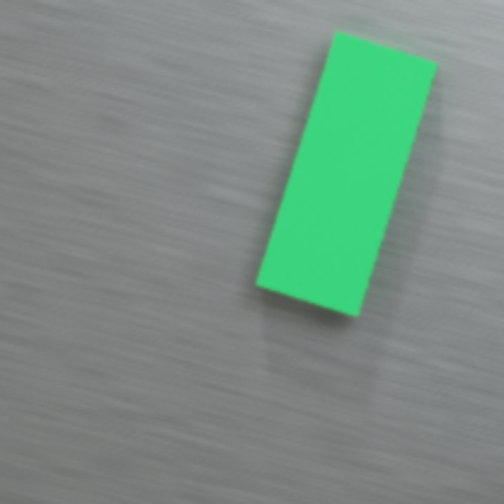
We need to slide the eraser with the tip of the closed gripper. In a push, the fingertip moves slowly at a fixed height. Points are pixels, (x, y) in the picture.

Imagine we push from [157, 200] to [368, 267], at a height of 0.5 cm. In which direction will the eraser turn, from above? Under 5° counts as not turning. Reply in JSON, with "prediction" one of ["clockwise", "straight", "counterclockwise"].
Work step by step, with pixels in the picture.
In the picture, it goes mostly right.
The center of mass is at [348, 172].
The push's line passes below the center of mass.
Pushing right, below the center of mass, turns it counterclockwise.
Answer: {"prediction": "counterclockwise"}
